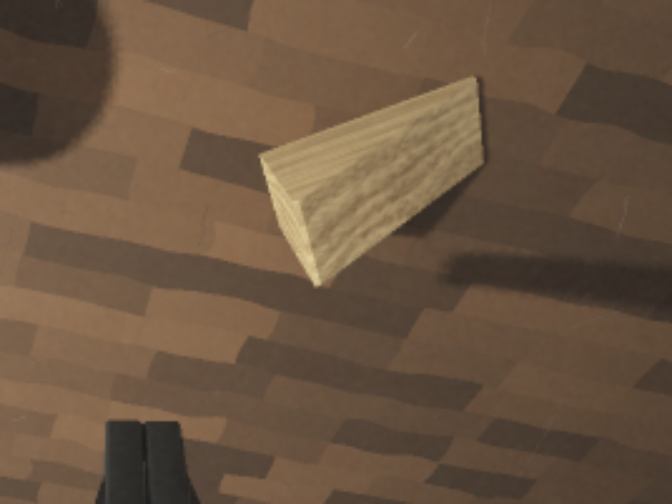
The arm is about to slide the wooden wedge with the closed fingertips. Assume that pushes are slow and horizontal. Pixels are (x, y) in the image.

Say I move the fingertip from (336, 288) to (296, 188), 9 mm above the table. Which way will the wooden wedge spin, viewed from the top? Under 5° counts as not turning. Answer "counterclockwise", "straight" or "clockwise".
clockwise

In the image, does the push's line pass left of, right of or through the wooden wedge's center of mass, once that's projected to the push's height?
Left of it

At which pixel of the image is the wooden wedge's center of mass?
(354, 182)

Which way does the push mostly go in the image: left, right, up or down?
up
